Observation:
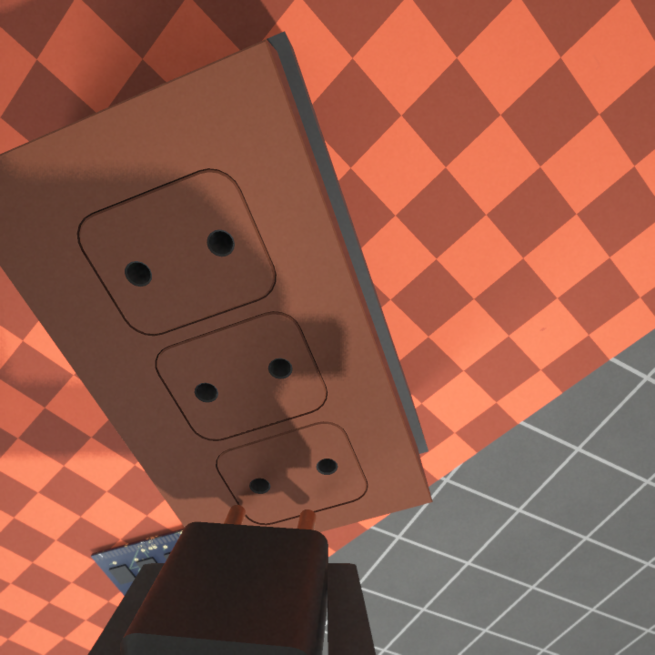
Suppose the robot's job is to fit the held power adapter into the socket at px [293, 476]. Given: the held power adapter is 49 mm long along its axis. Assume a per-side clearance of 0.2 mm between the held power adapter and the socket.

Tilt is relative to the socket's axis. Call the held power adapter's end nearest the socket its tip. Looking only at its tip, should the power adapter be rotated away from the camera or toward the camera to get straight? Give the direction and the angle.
Toward the camera, 9°
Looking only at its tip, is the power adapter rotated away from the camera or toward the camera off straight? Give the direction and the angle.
Away from the camera, 9°
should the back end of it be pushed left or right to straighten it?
right
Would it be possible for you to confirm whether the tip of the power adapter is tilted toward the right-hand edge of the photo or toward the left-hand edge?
It is tilted toward the right-hand edge.
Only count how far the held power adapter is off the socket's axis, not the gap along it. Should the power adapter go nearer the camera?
Yes
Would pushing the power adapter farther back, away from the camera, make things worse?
Yes
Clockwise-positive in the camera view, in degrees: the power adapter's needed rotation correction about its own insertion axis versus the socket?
-20°
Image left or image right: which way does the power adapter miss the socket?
Image left
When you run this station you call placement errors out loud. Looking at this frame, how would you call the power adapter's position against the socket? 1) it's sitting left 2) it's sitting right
1
